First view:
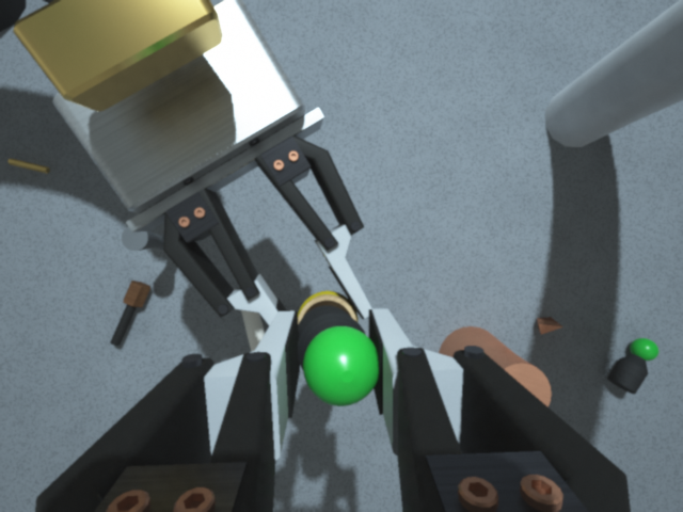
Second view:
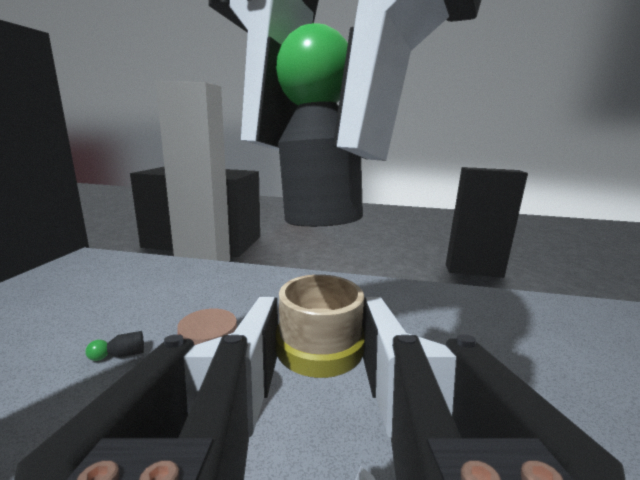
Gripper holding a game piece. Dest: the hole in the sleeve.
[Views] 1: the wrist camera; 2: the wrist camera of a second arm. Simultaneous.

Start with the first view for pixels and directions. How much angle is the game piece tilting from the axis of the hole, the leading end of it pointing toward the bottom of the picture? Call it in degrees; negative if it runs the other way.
-1
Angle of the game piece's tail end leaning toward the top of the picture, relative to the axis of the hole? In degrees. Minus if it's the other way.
-1
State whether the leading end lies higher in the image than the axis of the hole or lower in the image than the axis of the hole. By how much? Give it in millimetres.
0 mm
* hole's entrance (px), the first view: (327, 326)
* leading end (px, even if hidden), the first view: (326, 335)
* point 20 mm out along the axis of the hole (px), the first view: (326, 333)
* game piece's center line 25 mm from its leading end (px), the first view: (333, 349)
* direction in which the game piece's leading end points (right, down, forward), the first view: [-0.14, 0.02, 0.99]
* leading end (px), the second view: (323, 218)
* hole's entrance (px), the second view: (321, 291)
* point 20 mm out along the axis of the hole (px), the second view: (323, 237)
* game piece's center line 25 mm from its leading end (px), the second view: (319, 138)
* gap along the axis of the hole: 26 mm
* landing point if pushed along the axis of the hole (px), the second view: (321, 291)
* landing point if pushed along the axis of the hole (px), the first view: (327, 326)
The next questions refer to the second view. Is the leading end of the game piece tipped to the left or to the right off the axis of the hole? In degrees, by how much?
5° right
